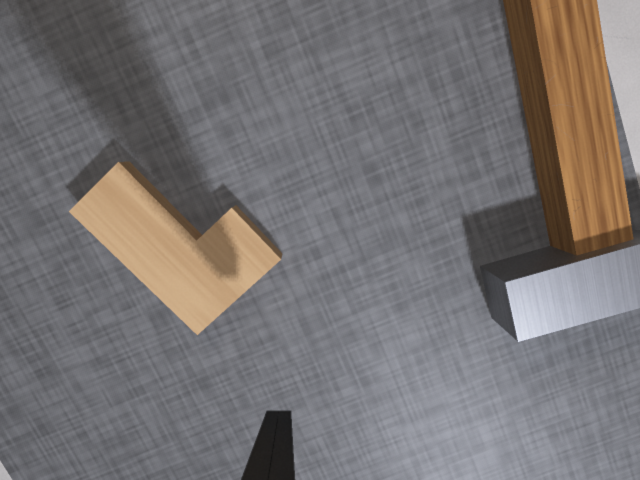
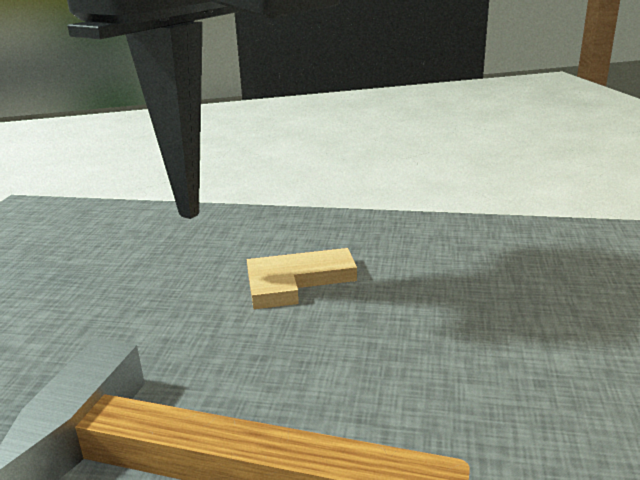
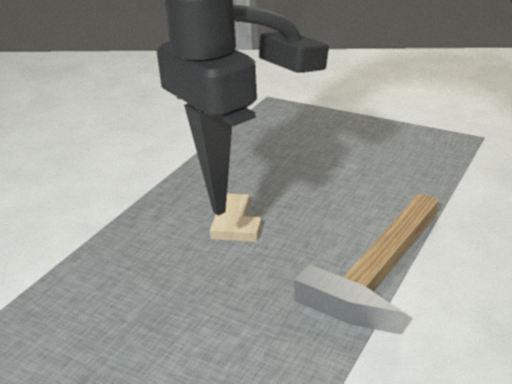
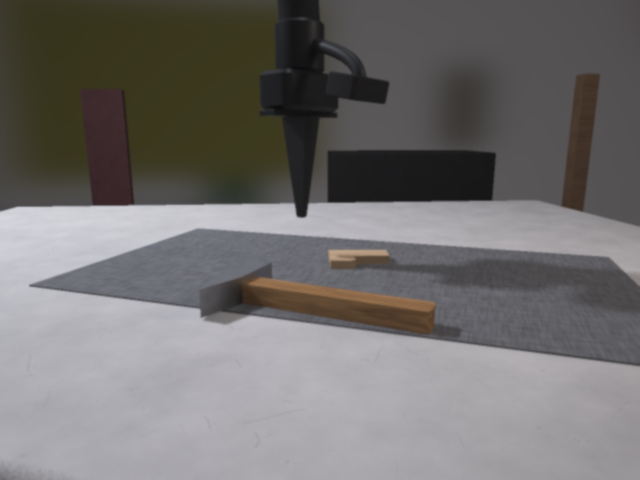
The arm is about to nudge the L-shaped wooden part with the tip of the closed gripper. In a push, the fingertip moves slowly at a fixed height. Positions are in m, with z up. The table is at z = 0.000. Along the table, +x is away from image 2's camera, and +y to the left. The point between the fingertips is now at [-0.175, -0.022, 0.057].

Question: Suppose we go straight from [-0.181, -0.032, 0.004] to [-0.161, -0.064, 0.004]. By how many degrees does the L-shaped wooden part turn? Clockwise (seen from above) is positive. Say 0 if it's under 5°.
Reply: 9
